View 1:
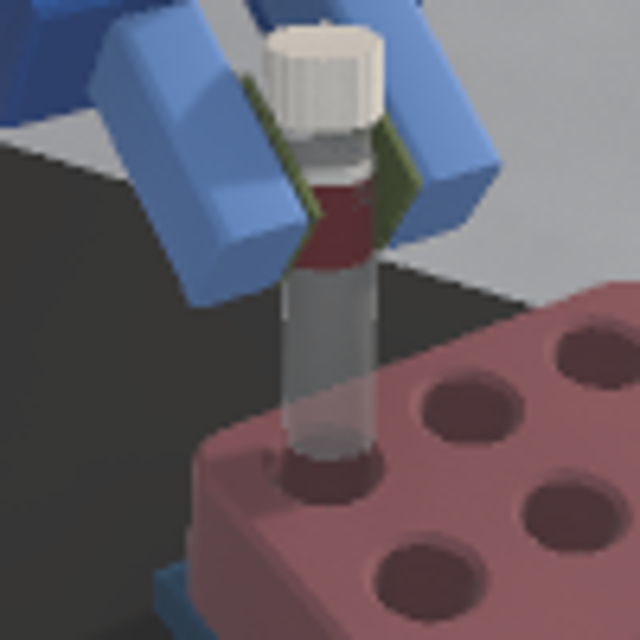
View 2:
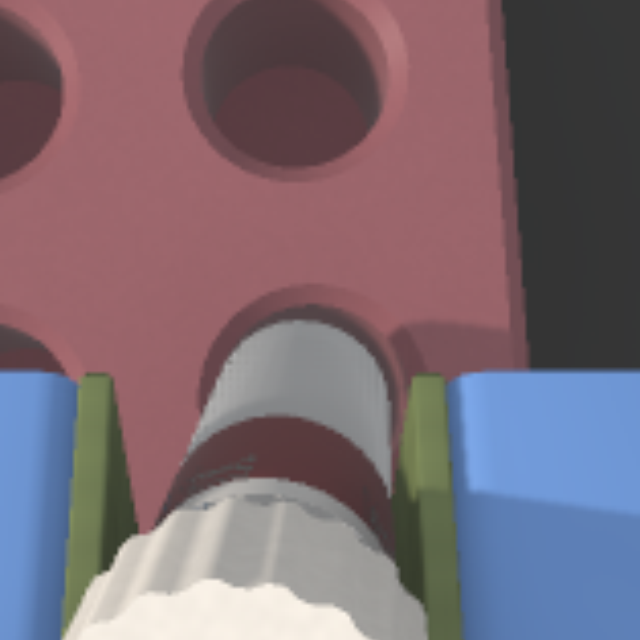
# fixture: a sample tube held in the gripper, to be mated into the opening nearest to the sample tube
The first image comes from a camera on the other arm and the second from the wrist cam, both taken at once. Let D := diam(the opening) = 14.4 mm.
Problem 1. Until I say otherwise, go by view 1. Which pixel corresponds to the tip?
[331, 441]
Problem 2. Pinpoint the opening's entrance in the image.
[324, 463]
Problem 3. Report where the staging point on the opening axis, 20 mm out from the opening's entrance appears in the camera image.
[334, 357]
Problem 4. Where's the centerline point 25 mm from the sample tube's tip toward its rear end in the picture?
[328, 276]
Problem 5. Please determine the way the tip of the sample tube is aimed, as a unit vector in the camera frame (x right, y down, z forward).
[-0.02, 0.90, 0.44]
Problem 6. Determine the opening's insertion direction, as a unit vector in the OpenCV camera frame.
[-0.13, 0.74, 0.66]
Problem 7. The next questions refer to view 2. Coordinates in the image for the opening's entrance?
[314, 398]
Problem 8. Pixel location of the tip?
[301, 402]
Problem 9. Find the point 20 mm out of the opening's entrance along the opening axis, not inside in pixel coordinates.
[324, 382]
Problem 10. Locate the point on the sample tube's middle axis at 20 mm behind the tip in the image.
[287, 482]
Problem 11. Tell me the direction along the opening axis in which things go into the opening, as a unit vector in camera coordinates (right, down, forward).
[0.00, 0.12, 0.99]
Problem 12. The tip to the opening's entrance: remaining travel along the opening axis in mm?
3.5 mm
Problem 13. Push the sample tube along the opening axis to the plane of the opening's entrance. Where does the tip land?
[300, 404]
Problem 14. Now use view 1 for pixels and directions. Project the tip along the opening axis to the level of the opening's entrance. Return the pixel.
[329, 459]
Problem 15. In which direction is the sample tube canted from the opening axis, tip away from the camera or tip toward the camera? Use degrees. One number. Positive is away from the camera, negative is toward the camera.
-16
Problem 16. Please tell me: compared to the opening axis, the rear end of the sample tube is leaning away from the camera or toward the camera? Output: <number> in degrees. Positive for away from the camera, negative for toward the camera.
16
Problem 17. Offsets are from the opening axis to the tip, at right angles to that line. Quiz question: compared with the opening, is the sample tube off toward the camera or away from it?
Away from it
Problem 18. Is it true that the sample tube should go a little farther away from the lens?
No
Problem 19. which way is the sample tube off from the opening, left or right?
right
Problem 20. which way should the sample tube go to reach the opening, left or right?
left
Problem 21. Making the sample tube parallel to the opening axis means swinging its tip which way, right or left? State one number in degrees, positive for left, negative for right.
6
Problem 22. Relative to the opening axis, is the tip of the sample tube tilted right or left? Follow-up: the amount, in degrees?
6° right
